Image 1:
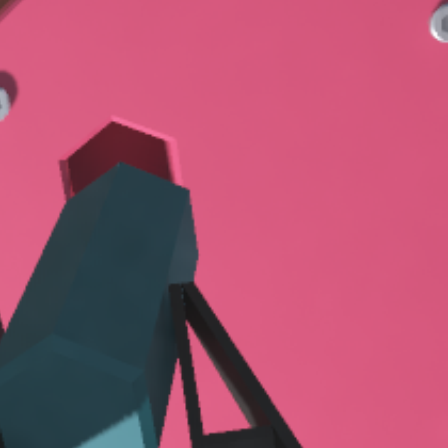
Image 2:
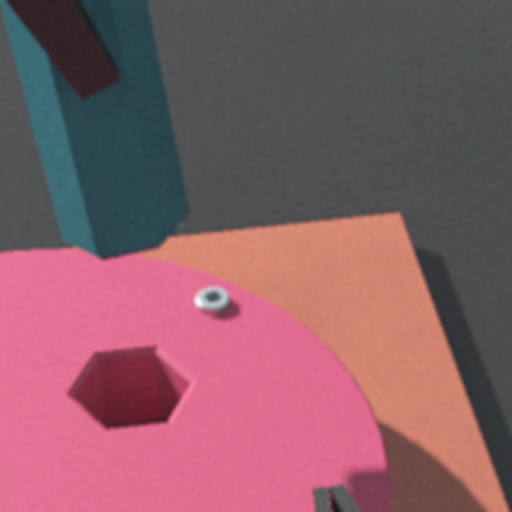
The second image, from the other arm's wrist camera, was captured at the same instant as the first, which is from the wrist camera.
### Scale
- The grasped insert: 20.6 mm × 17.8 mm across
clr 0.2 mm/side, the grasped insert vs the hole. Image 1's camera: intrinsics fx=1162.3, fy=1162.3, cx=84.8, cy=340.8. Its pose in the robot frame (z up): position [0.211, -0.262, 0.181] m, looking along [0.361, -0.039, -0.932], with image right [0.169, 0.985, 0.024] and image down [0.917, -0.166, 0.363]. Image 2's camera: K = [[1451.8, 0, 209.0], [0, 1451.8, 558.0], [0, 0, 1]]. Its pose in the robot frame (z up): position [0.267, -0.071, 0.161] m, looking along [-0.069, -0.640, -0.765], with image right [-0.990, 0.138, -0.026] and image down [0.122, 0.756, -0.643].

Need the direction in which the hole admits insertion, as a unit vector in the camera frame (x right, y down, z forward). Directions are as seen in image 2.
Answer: [0.03, 0.64, 0.77]
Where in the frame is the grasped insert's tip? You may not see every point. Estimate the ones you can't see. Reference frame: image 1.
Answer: [133, 225]
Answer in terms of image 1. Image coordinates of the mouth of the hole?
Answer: [122, 182]
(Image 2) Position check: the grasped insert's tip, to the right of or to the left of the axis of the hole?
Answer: Right
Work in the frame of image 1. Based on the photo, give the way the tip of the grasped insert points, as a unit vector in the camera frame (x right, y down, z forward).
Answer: [0.17, -0.50, 0.85]
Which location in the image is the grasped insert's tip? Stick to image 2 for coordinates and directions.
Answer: [127, 233]
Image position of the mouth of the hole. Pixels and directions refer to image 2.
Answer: [131, 386]
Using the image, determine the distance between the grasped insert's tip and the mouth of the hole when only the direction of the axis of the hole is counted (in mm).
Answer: 32.8
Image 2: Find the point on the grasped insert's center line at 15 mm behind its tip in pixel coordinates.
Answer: [107, 144]
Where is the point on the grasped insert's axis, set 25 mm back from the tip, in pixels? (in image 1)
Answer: [106, 307]
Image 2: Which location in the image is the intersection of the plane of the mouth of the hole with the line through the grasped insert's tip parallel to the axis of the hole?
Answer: [140, 385]
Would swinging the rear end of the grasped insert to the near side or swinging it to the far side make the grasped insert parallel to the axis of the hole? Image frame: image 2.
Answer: Near side
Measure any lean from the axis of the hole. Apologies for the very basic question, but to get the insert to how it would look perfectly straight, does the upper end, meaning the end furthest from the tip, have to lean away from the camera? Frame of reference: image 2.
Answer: No
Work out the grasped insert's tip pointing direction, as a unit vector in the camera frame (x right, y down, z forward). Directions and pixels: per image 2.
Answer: [0.18, 0.77, 0.61]
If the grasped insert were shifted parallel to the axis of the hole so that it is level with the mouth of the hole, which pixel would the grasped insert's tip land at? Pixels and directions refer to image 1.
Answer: [121, 173]
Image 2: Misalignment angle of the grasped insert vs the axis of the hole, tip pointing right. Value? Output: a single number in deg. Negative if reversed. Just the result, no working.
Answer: 8
